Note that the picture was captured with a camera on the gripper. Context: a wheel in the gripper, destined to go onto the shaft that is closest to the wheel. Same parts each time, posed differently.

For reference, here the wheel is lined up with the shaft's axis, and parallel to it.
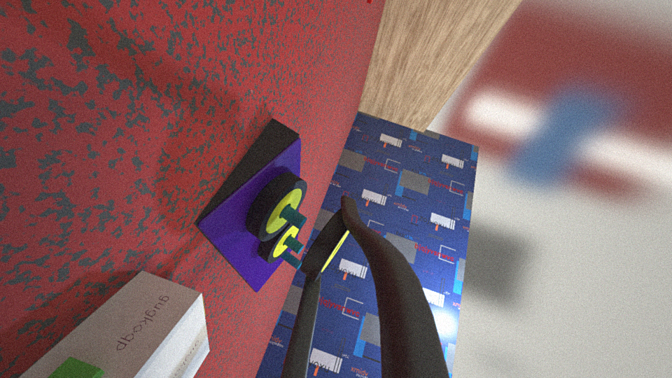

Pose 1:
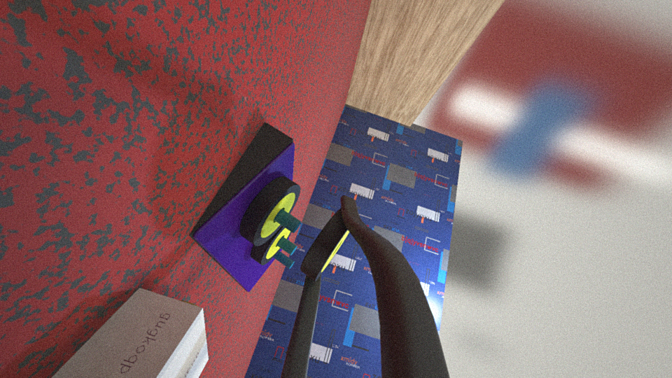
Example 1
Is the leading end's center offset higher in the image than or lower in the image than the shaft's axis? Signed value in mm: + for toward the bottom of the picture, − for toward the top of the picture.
-3.9

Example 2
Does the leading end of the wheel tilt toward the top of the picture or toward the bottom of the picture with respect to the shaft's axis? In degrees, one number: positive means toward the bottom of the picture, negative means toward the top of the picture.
-1

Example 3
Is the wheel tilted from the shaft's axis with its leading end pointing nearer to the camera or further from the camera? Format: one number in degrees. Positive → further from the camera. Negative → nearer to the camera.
+4
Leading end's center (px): (323, 237)

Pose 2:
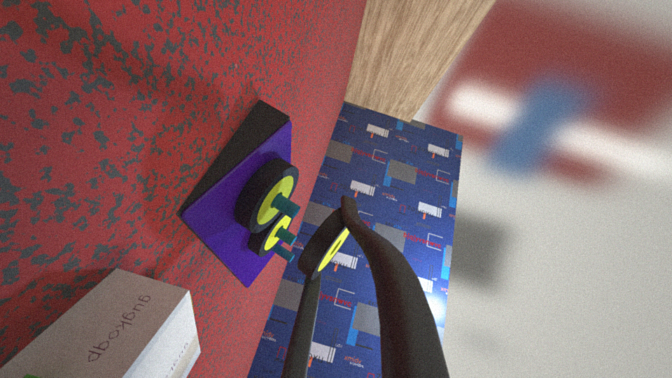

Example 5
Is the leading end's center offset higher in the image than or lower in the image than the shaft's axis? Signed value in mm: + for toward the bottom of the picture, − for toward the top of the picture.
+4.2

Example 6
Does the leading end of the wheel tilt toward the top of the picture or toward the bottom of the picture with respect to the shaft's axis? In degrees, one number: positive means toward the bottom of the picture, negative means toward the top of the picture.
-4

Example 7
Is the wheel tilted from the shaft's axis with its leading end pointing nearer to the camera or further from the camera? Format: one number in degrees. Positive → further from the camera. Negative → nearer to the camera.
+7
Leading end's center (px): (321, 236)

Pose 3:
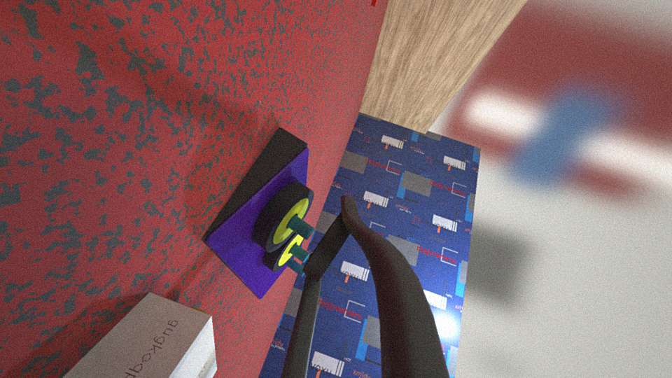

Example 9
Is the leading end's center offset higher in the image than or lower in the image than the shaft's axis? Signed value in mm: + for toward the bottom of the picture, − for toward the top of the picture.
-3.0

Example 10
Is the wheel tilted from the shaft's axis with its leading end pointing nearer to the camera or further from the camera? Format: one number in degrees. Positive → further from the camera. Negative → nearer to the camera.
-4
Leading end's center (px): (324, 238)

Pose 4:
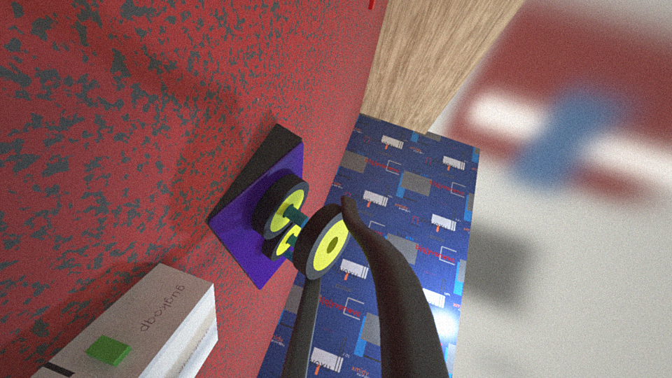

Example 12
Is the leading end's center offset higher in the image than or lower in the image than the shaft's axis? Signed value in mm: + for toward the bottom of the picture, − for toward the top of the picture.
+2.1

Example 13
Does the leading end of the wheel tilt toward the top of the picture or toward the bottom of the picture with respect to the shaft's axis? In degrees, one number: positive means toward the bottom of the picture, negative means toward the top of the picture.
+3

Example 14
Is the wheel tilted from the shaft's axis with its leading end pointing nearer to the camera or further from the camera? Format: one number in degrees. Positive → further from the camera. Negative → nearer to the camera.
+16
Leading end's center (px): (318, 236)

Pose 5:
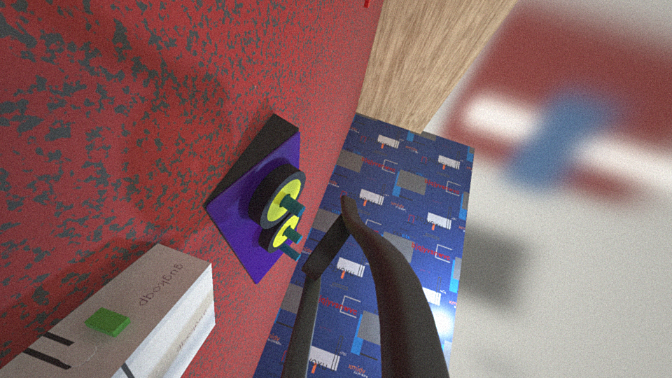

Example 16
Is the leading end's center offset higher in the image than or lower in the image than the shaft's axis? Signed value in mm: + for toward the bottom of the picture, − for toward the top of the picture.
+5.6

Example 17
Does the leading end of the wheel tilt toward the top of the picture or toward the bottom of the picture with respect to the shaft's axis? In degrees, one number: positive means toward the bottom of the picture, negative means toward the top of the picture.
-2

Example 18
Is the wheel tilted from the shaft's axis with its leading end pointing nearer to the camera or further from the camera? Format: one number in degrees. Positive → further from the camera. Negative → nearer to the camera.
-5
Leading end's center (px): (324, 237)

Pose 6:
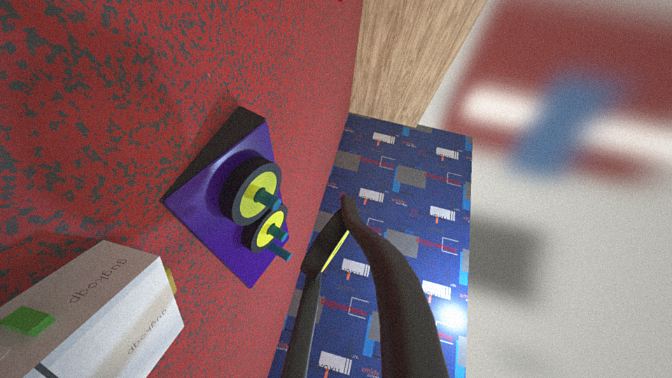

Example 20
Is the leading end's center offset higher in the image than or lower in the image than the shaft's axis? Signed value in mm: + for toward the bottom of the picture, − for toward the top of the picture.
+3.3

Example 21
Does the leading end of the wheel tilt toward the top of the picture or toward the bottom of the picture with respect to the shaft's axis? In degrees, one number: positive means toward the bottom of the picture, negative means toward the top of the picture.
-5

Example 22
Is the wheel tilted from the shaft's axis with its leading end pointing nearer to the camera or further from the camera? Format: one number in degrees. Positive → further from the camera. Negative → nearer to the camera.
-3
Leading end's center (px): (323, 237)

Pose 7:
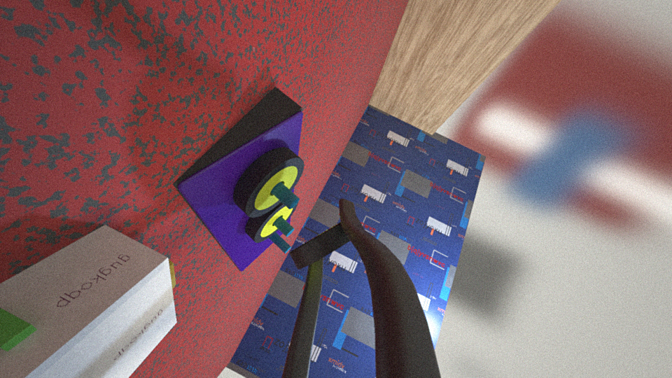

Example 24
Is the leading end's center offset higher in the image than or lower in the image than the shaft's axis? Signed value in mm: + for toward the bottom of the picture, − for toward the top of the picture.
+1.4

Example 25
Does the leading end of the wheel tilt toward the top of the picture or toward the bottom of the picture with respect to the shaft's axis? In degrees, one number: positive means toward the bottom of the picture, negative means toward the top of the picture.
-18
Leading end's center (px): (322, 232)
